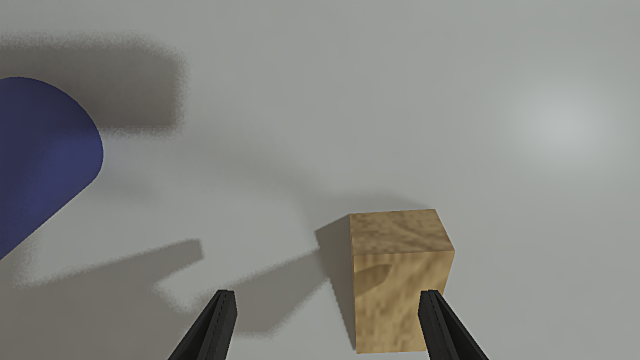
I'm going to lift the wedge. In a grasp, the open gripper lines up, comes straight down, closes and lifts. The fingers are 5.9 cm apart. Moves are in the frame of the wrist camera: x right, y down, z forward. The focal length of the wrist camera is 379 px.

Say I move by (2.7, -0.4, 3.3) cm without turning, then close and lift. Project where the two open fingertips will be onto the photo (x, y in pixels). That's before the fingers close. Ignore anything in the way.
(320, 267) and (465, 267)

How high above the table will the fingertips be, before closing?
1.6 cm

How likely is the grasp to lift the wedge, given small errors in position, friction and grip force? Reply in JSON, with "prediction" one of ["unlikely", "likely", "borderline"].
{"prediction": "likely"}

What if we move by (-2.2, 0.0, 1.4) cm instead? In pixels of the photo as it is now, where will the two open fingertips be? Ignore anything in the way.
(183, 289) and (347, 289)

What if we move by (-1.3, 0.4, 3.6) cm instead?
(223, 283) and (364, 283)

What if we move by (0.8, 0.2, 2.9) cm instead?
(272, 284) and (419, 284)

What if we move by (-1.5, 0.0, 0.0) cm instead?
(189, 301) and (371, 302)
